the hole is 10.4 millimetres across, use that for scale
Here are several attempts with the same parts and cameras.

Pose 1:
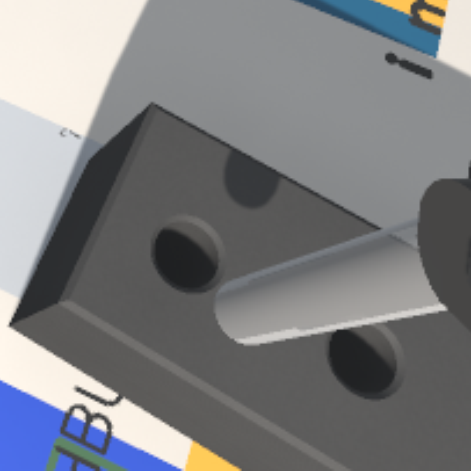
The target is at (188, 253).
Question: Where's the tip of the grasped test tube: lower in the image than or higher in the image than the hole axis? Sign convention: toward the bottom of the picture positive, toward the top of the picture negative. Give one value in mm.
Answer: +10.0

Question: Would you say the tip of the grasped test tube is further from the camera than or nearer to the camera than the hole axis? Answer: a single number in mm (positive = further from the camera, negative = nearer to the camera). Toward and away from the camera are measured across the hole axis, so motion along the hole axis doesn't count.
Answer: -3.0

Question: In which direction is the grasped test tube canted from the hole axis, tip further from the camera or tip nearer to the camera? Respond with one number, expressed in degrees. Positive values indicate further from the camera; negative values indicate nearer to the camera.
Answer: 0
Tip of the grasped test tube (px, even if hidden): (242, 312)

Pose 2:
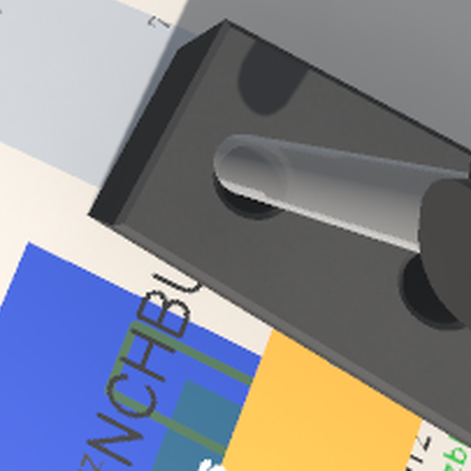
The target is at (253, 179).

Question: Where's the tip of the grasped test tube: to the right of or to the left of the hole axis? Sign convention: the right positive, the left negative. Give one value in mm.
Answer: -4.0

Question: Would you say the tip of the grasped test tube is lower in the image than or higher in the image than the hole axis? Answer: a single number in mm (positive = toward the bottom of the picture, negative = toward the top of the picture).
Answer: -2.3

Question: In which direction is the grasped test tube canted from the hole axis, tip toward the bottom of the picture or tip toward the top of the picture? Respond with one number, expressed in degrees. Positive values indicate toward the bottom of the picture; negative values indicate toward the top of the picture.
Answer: -6
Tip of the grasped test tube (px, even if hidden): (240, 163)

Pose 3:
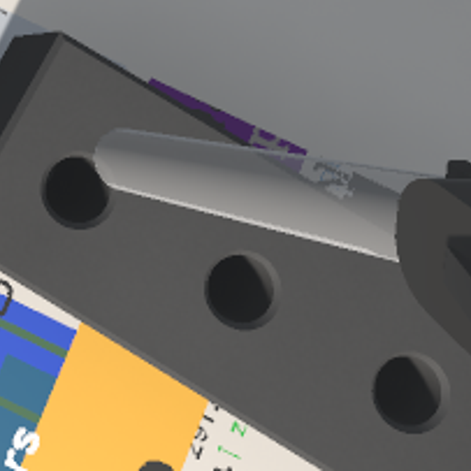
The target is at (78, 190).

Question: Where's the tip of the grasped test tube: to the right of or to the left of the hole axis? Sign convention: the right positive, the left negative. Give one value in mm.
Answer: +2.3

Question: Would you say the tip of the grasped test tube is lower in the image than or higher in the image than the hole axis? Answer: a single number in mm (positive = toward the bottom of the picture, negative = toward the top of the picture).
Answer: -6.4

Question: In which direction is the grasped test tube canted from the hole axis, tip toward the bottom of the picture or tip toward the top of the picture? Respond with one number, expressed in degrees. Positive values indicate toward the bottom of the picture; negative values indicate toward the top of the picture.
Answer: -1
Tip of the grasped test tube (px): (118, 158)

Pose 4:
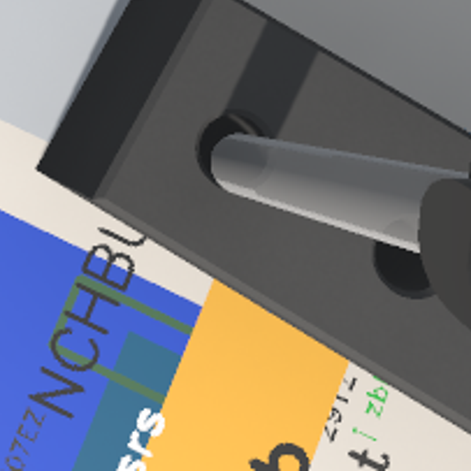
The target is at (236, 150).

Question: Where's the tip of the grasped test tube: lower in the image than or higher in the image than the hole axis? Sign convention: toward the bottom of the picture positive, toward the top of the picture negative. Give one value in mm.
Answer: +1.8

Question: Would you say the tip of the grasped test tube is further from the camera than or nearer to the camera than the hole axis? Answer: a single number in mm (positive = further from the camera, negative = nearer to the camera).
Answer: -0.3

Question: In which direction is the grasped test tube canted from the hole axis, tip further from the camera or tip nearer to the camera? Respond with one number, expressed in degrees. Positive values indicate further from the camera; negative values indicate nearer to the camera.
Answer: 0
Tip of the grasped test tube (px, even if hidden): (237, 163)
